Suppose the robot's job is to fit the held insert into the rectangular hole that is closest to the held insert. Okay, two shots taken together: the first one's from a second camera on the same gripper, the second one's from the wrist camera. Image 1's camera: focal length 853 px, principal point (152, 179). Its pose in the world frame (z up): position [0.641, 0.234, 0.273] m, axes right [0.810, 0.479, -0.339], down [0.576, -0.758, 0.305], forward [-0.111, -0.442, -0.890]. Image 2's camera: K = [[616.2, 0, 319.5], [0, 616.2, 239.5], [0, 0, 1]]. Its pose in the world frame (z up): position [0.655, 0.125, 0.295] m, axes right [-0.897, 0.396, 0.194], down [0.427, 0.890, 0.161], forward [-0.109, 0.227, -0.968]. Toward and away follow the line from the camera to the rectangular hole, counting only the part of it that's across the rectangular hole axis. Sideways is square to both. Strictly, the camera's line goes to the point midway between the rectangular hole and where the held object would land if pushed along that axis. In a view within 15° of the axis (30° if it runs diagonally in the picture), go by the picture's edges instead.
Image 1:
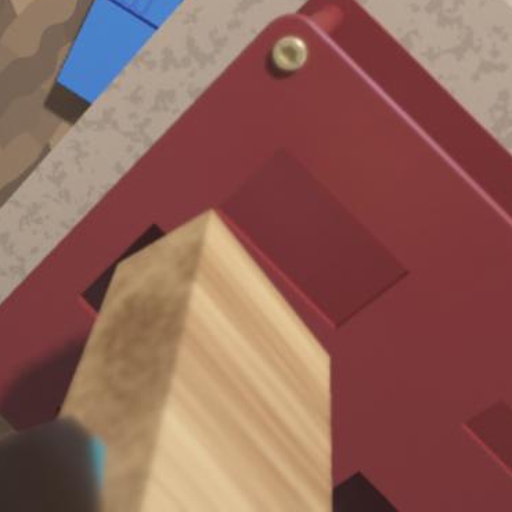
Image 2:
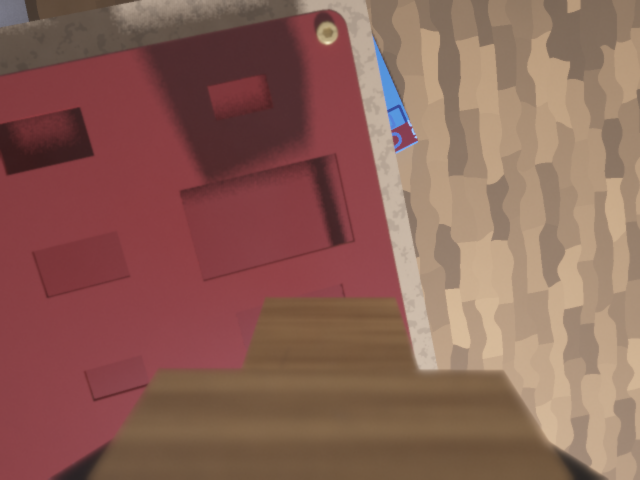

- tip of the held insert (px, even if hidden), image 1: (224, 305)
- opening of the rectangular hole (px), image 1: (309, 240)
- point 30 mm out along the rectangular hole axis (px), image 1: (268, 326)
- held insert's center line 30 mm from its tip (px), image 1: (197, 466)
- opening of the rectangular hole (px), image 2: (296, 327)
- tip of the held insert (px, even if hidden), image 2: (330, 330)
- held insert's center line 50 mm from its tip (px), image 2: (330, 464)
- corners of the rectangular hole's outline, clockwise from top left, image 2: (235, 312), (342, 283), (355, 342), (251, 372)
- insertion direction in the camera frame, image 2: [-0.19, -0.16, 0.97]
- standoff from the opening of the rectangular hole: 24 mm
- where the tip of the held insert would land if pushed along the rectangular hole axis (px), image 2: (310, 301)
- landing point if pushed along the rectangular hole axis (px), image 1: (263, 240)
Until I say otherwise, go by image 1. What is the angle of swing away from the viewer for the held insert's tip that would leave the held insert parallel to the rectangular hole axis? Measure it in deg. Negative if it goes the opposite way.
4
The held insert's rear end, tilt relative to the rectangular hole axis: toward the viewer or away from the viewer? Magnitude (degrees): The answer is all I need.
away, 4°
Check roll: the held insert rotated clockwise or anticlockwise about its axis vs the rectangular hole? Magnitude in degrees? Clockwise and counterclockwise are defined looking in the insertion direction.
clockwise, 12°
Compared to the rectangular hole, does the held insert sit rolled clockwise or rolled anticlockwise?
clockwise
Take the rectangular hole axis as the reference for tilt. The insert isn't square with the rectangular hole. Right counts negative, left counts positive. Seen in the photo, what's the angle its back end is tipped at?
-12°
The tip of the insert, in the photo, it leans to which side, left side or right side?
left
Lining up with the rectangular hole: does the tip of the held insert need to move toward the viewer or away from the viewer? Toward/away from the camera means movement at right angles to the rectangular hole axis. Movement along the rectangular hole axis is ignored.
toward
